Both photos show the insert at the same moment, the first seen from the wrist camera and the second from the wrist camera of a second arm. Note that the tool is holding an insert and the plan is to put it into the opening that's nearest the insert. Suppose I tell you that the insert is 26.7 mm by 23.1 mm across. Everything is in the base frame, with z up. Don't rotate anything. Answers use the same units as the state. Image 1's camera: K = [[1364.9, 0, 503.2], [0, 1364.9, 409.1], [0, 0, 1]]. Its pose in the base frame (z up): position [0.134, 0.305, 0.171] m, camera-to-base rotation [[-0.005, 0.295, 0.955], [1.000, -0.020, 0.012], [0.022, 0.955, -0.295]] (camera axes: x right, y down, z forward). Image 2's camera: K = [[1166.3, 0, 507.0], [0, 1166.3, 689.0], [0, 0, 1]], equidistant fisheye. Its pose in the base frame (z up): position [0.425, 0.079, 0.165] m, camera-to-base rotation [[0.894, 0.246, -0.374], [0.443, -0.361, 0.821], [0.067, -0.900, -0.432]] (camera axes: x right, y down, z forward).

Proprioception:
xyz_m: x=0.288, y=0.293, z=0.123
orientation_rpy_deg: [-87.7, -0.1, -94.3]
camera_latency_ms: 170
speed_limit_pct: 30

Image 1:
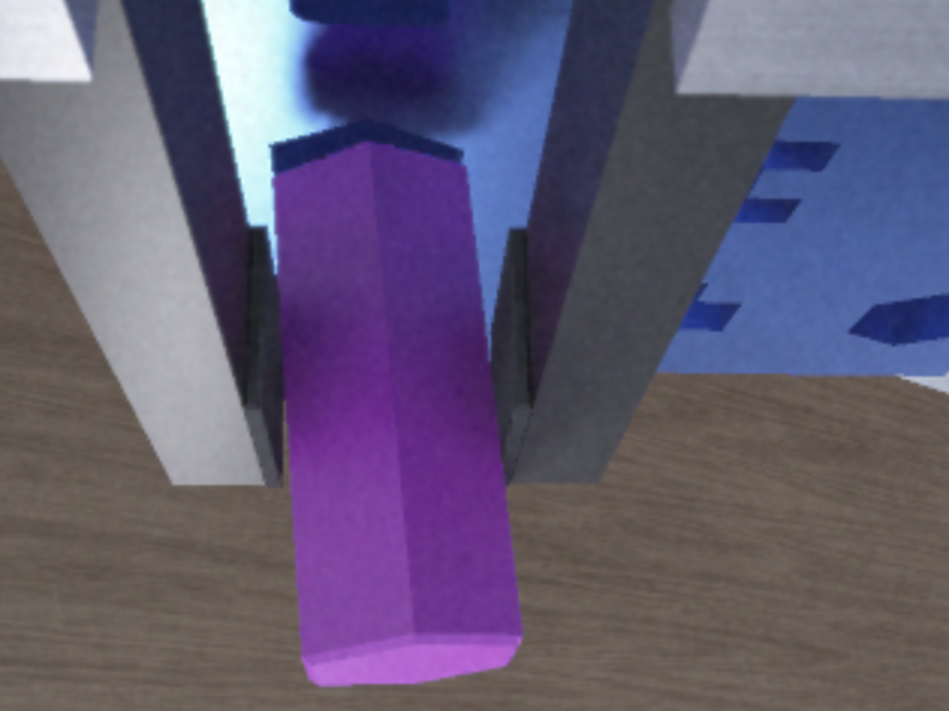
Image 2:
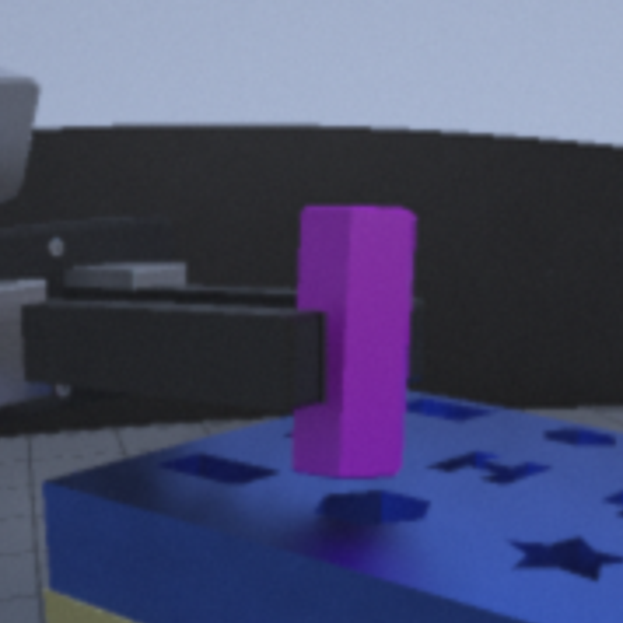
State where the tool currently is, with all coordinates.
x=0.288, y=0.293, z=0.123

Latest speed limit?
30%
